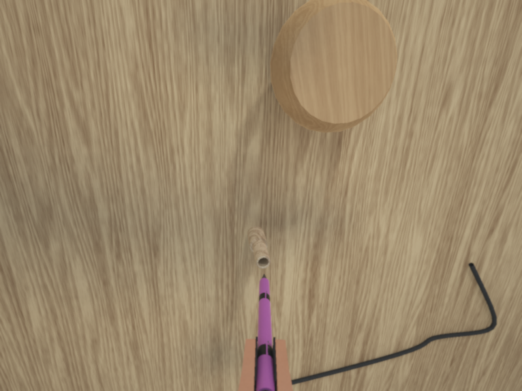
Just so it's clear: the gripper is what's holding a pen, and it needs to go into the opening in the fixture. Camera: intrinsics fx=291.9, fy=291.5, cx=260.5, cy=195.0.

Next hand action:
Tilt the pen's back end 5° to the right and 15° further from the camera, pivoting on its leading end. Move the pen 2 mm to the right and 7 mm nearer to the camera. Then push it straight in.
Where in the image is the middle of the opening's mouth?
[263, 262]
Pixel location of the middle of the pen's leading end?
[264, 274]
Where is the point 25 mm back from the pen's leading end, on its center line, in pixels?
[264, 288]
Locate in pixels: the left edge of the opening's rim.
[258, 263]
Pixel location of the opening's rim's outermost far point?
[264, 266]
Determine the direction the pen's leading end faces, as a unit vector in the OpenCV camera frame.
[0.01, -0.14, 0.99]
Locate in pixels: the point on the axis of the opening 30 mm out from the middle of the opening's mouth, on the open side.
[269, 286]
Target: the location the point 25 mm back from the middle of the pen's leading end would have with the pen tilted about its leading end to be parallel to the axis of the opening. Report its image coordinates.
[269, 295]
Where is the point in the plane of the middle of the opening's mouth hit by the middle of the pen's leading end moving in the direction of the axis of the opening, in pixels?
[262, 269]
